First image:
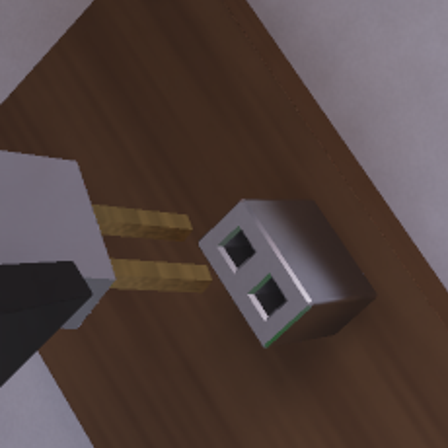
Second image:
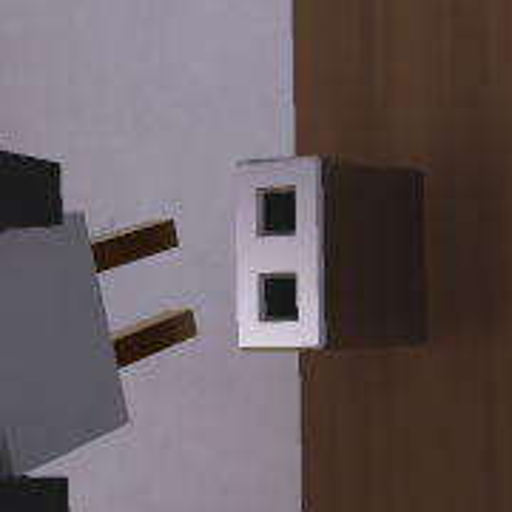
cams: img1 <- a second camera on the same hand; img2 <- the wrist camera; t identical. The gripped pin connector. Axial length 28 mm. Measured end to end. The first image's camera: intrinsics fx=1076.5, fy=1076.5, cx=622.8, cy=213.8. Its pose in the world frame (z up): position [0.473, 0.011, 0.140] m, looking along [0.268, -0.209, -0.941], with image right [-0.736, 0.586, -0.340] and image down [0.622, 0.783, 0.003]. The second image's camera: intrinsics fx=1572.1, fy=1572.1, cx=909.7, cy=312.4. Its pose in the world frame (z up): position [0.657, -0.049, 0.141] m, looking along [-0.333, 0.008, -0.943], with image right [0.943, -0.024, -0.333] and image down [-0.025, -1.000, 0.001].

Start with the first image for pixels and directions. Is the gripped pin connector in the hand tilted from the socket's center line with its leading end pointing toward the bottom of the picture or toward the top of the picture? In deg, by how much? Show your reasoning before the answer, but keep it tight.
Leading end at (195, 253)
20 mm back along its center line: (28, 239)
If it were straight, that would be at (60, 260)
The difference has a component of 23.2 px toward the top of the picture
At about 9.32 px/mm, that's 23.2 / 9.32 = 2.5 mm
Its rear end leans asin(2.5 / 20) = 7° that way, so its leading end points toward the bottom of the picture
Final answer: Down, 7°
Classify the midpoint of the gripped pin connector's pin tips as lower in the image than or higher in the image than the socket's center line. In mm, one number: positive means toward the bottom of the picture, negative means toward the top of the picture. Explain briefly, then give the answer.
Leading end at (195, 253), socket at (251, 273)
Gap along the axis ≈ 10.6 mm
Pushed straight in, it lands at (251, 250)
Its miss has a component of 22.7 px toward the top of the picture
Scale that way ≈ 7.53 px/mm
Offset = 22.7 / 7.53 = 3.0 mm
Final answer: -3.0
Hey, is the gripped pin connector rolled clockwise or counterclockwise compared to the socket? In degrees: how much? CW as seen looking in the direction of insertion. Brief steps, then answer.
Across its leading end, its midline runs from (182, 220) to (207, 286)
Matched to the socket, that would run from (182, 220) to (207, 287)
So it's rolled about 0°
Final answer: 0°
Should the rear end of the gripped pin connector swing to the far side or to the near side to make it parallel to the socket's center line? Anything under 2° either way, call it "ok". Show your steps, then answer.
Leading end at (195, 253)
20 mm back along its center line: (28, 239)
If it were straight, that would be at (60, 260)
The difference has a component of 37.4 px to the far side
At about 7.07 px/mm, that's 37.4 / 7.07 = 5.3 mm
Its rear end leans asin(5.3 / 20) = 15° that way, so its leading end points to the near side
Final answer: Near side
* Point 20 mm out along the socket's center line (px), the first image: (136, 282)
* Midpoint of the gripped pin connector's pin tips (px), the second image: (173, 278)
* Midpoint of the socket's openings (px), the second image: (276, 254)
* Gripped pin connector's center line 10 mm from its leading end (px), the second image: (96, 306)
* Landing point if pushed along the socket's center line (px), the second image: (260, 280)
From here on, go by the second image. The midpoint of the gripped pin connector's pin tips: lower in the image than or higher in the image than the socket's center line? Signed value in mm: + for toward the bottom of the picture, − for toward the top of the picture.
2.5
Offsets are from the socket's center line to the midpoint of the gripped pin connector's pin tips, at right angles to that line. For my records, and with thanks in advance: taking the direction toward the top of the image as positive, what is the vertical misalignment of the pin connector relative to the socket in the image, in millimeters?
-2.5 mm
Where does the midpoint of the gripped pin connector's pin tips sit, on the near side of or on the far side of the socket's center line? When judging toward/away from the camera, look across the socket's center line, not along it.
Far side
